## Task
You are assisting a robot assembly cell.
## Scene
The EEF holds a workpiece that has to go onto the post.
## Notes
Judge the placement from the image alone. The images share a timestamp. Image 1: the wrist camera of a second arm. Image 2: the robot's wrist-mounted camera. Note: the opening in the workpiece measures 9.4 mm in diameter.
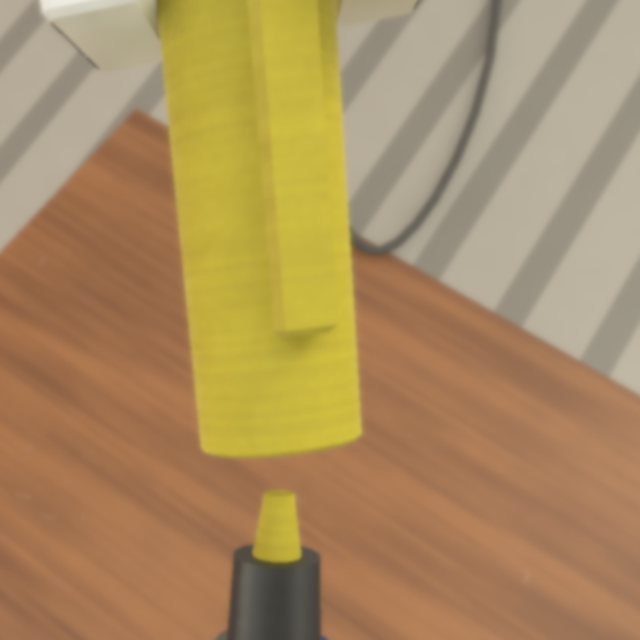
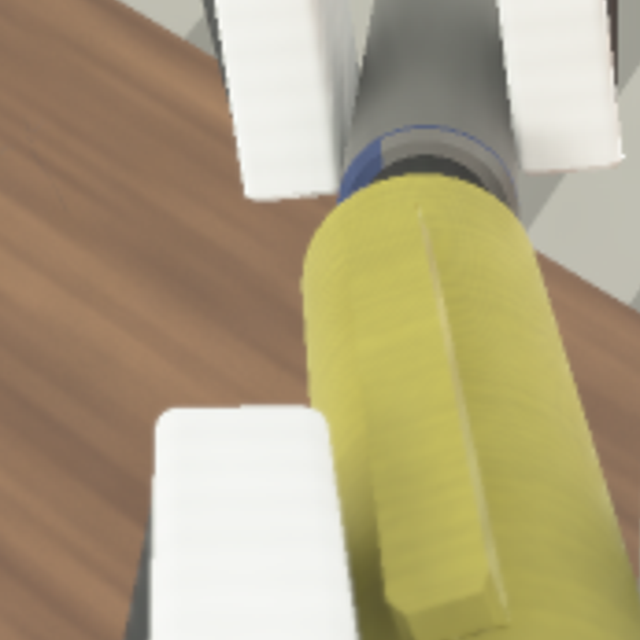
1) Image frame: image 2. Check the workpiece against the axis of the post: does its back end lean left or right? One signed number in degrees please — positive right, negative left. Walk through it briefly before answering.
Leading end at (419, 279)
30 mm back along its center line: (478, 597)
If it were straight, that would be at (393, 585)
The difference has a component of 86.3 px right
At about 24.45 px/mm, that's 86.3 / 24.45 = 3.5 mm
Its back end leans asin(3.5 / 30) = 7° that way, so its leading end points left
Answer: 7
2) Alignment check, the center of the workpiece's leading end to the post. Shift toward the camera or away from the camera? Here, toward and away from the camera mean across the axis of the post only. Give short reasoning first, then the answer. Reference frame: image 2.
Image 2: leading end at (419, 279), post at (419, 312)
Image 1: leading end at (280, 442), post at (279, 493)
Let g be the gap along the axis, d the offset away from image 2's camera, and s the offset to the right in image 2
s ≈ -0.2 mm
In image 2 it looks -1.8 mm out along the axis: 0.44 g + 0.9 d = -1.8
In image 1 it looks 4.0 mm out along the axis: 0.97 g + 0.22 d + 0.01 s = 4.0
Solving: g = 5.2 mm, d = -4.5 mm
Answer: away
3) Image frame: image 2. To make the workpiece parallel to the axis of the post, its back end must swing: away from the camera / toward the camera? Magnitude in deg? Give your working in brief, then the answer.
If it were straight, the workpiece would be seen about 25° from end-on
It's seen about 26° from end-on
Its back end leans 26 - 25 = 1° away from the camera, so its leading end points toward the camera
Answer: 1° toward
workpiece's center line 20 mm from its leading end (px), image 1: (259, 179)
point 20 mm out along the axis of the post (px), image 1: (288, 250)
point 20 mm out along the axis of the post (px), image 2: (404, 492)
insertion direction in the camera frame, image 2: [0.14, -0.30, 0.94]
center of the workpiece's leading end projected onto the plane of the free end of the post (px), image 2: (422, 241)
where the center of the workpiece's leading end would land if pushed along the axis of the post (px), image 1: (278, 505)
